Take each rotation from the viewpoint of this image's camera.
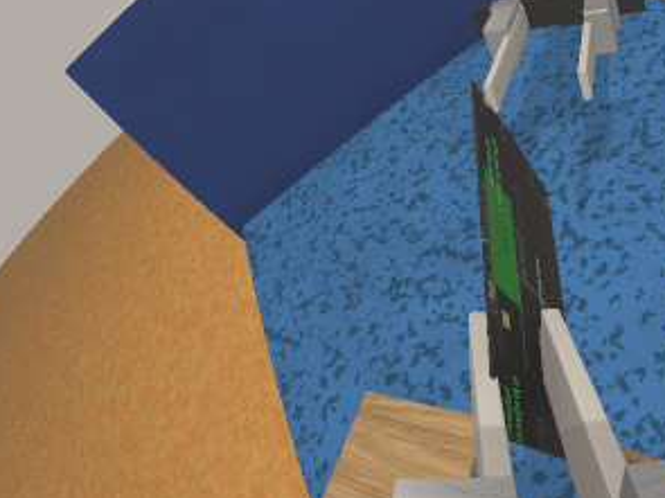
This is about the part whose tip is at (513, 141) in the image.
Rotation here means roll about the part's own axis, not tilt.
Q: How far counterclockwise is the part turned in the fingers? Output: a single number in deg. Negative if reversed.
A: 27
